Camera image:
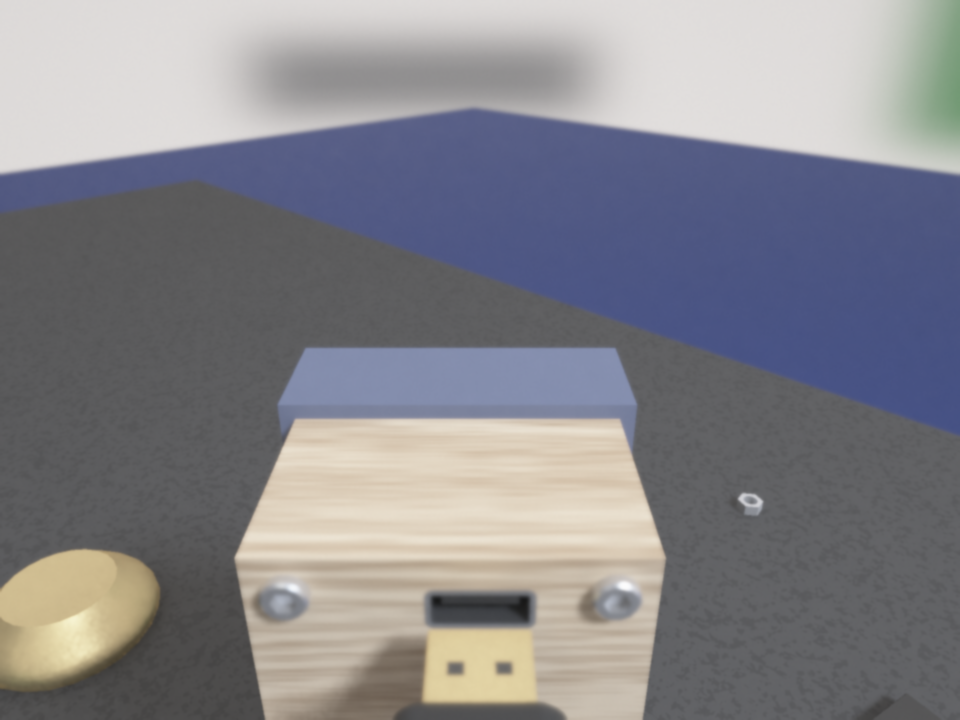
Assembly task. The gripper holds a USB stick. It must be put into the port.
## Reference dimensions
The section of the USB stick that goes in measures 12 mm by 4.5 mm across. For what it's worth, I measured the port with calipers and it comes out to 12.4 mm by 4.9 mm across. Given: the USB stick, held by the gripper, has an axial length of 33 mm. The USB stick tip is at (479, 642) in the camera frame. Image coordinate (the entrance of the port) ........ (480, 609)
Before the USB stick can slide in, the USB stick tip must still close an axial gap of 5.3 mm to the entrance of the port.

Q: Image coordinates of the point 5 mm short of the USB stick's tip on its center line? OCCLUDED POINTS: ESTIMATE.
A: (479, 677)
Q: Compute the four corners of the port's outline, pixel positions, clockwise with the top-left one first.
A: (429, 594), (531, 594), (529, 623), (430, 623)
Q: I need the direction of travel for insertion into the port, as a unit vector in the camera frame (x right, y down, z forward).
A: [0.00, -0.44, 0.90]
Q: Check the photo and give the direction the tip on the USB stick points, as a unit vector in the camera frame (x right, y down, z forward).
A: [0.00, -0.45, 0.90]
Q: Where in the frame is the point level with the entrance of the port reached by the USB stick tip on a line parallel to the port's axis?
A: (479, 608)
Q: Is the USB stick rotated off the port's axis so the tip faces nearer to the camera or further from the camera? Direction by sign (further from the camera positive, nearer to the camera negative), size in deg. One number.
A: 0
